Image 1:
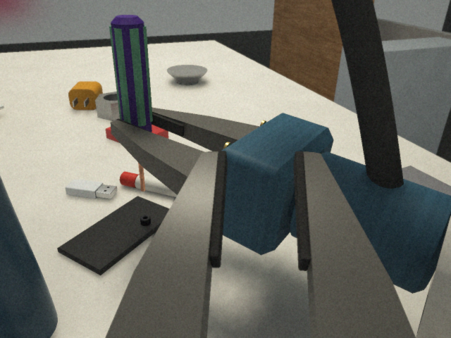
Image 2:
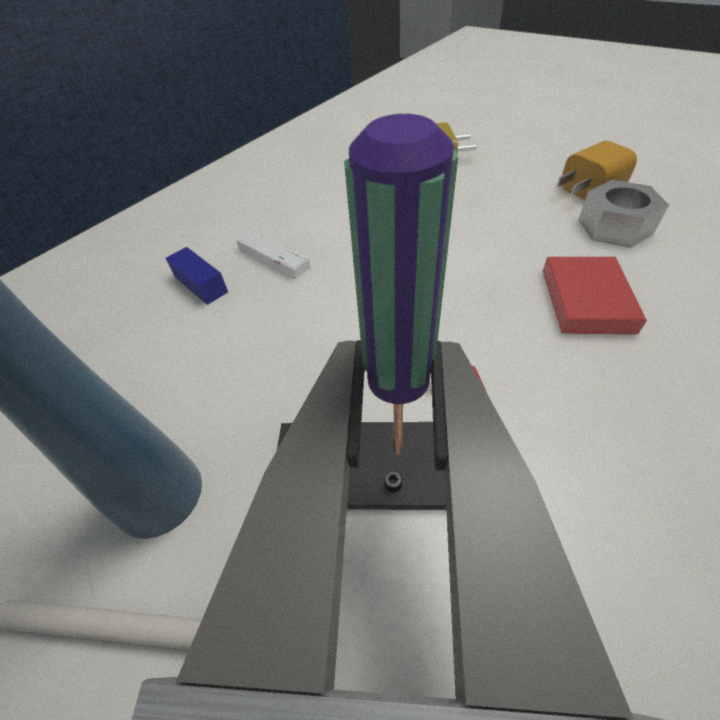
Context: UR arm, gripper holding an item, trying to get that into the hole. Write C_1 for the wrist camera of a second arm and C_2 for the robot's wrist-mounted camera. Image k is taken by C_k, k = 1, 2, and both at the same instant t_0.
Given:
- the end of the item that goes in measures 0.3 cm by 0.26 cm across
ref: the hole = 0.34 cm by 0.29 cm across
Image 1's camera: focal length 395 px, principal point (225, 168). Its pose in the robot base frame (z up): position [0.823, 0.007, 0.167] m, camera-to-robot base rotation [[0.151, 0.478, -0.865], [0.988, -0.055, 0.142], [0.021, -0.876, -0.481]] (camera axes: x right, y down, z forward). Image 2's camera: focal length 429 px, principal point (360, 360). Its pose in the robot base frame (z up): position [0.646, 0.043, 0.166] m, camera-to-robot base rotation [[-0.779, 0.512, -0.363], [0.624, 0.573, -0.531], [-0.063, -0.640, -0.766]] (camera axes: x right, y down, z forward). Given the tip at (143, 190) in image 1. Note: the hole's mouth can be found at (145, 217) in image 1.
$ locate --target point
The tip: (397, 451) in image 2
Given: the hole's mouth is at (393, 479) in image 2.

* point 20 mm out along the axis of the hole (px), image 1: (142, 192)
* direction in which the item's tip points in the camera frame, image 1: [-0.02, 0.88, 0.48]
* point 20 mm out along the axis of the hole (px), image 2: (392, 454)
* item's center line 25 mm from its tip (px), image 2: (398, 412)
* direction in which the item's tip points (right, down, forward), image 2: [0.06, 0.64, 0.77]
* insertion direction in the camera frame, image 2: [0.06, 0.64, 0.77]
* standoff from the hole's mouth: 20 mm
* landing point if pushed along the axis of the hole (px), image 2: (397, 475)
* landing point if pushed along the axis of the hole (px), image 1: (145, 215)
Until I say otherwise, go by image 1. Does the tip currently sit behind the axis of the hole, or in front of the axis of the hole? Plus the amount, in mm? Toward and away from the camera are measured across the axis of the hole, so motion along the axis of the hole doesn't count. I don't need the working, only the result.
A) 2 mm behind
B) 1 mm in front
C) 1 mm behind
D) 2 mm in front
A
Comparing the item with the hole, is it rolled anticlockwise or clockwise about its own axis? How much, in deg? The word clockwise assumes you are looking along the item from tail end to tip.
Can't tell exactly from this view: probably between 24.0 degrees clockwise and 7.0 degrees anticlockwise. A closer look or another angle would help.
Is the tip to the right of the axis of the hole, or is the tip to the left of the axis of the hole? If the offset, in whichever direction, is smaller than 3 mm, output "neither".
neither
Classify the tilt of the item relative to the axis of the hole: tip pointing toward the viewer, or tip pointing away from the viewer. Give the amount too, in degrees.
0.0 degrees
